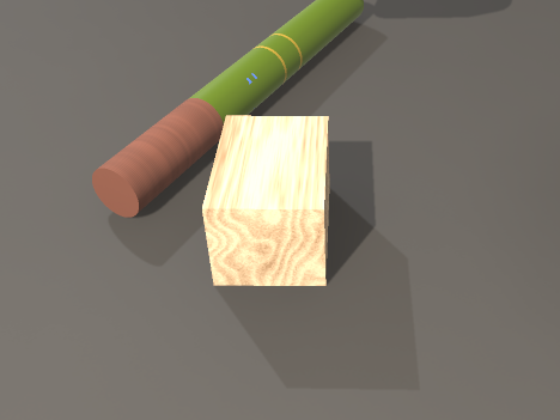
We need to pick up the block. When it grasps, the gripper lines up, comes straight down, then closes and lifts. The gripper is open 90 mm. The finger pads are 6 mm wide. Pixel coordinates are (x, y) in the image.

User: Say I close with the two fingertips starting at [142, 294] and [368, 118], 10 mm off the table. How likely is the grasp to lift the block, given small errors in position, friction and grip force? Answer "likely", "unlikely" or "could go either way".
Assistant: could go either way
